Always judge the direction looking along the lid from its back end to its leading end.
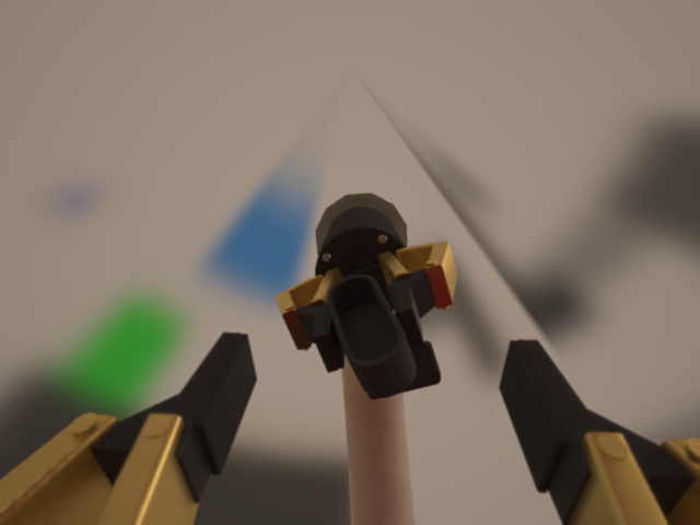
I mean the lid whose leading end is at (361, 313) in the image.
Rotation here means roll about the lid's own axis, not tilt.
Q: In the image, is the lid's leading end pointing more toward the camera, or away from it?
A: Toward
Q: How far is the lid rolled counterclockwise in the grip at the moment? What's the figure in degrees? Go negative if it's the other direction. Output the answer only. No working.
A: -10
